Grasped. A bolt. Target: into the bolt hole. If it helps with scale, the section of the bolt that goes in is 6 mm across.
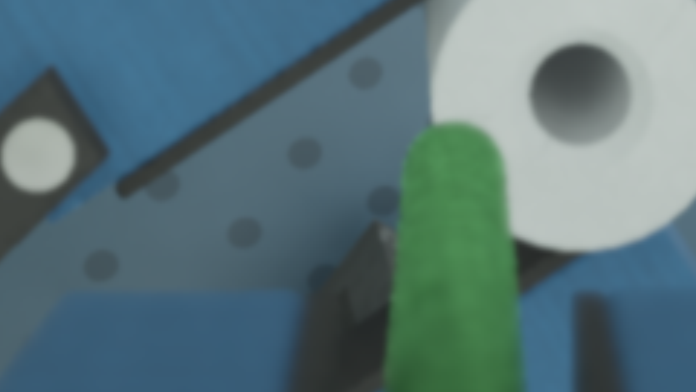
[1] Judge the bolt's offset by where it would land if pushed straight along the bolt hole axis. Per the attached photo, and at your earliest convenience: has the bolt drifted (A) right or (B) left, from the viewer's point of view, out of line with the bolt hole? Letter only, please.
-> B
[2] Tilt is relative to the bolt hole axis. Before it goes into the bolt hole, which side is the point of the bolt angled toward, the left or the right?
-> It's angled toward the right.
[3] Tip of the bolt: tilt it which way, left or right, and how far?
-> 2° to the left
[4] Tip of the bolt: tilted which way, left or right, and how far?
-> 2° to the right
